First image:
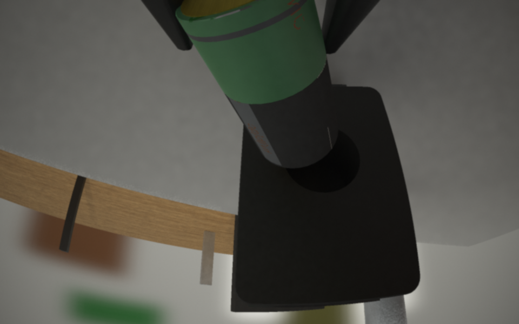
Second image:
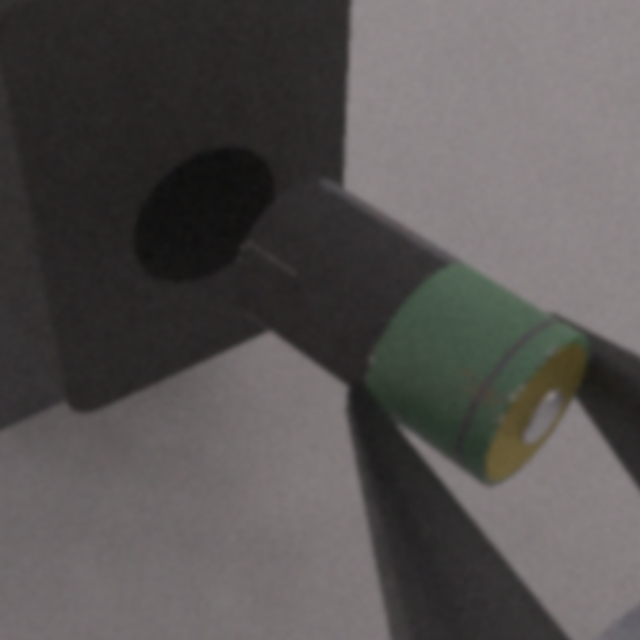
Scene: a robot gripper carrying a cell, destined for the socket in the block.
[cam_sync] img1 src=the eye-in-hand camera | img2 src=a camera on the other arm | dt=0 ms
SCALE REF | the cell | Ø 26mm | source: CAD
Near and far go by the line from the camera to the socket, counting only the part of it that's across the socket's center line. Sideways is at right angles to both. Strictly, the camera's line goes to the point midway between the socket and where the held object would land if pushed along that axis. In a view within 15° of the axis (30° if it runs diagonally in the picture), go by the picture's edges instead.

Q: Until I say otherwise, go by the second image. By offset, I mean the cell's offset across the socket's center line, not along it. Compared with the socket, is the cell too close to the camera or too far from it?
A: Too far
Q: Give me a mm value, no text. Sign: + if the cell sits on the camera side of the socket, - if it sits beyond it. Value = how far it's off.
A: -6.7
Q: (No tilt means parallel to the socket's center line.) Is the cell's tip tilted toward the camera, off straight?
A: Yes.
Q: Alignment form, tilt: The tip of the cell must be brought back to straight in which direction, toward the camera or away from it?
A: The tip must be brought back 7° away from the camera.
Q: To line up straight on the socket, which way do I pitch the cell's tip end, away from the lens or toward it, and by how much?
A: Away from the lens, 7°
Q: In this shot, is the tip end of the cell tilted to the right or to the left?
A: It's tilted to the left.
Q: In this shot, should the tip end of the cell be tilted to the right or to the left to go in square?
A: It should be tilted to the right.
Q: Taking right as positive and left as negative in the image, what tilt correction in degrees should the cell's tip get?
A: 11°
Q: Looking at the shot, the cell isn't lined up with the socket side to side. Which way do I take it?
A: Left
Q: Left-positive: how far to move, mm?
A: 6.5 mm
